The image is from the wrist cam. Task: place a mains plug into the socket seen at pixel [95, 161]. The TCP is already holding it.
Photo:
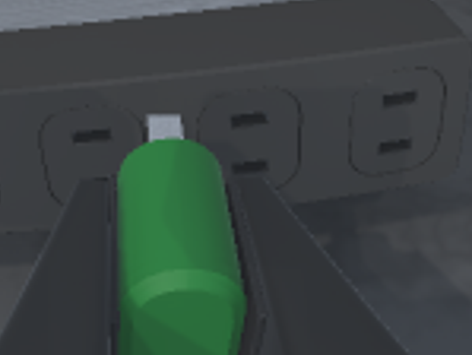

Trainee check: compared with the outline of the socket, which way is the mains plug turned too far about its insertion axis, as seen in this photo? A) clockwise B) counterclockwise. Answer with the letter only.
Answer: A
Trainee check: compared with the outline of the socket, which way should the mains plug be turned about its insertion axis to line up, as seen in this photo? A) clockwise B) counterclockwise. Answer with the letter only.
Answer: B
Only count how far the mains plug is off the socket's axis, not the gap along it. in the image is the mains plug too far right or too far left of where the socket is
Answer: too far right
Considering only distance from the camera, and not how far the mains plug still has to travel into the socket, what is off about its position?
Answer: It is too close to the camera
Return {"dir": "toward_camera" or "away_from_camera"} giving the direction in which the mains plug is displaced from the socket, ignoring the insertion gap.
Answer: {"dir": "toward_camera"}
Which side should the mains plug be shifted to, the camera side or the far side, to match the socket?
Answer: The far side, 9.0 mm.
